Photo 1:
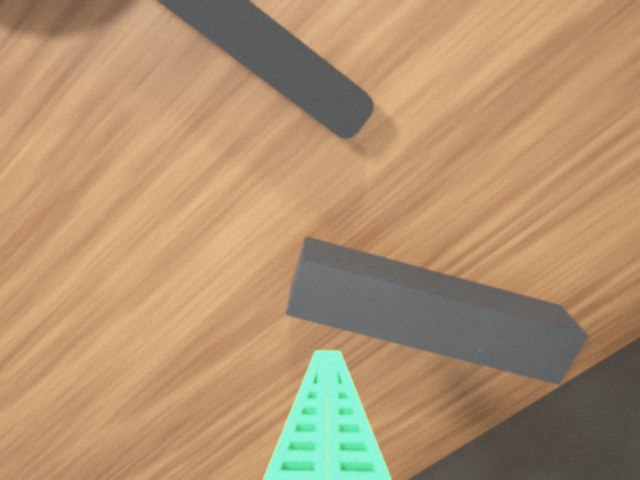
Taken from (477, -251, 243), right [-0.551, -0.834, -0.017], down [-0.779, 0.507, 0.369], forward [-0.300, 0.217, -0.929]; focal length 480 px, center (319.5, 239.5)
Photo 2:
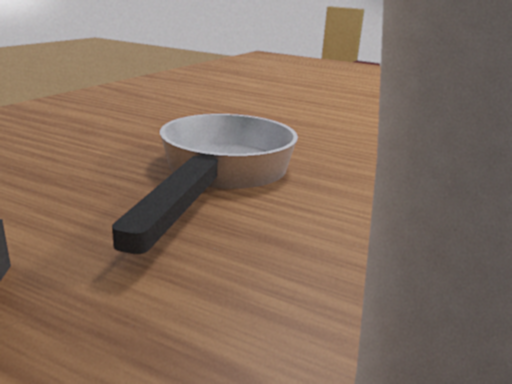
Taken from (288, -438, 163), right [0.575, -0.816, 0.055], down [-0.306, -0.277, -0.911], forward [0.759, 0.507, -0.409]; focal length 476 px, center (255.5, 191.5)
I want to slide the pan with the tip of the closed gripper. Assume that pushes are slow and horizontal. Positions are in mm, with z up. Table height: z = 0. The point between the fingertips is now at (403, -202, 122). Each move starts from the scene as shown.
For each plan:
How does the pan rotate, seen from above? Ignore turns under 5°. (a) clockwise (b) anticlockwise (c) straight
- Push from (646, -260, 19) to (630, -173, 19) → b
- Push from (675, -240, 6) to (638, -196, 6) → b
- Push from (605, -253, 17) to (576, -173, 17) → a
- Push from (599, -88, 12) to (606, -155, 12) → c
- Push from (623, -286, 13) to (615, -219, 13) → c
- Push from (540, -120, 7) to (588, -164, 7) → c
